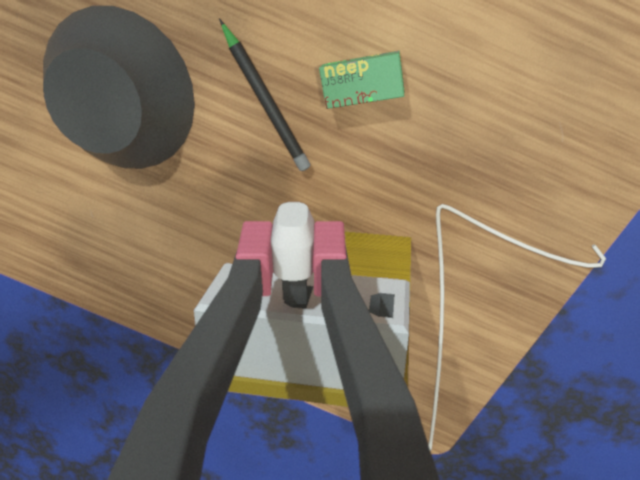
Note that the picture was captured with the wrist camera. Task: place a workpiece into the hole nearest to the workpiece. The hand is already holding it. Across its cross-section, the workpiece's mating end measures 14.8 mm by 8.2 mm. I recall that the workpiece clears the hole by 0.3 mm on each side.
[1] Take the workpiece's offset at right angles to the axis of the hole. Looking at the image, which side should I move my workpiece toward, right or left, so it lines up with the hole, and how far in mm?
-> Right, 1 mm
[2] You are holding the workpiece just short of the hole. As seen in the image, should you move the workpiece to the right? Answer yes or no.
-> Yes
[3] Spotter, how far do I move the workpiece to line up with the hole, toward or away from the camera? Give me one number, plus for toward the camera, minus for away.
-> -5 mm
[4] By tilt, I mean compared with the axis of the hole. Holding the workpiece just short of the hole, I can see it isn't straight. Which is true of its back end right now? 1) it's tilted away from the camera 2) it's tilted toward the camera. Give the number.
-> 2
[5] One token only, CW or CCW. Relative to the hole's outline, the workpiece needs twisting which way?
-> CW
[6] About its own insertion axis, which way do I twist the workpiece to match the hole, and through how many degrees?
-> Clockwise, through 9 degrees.
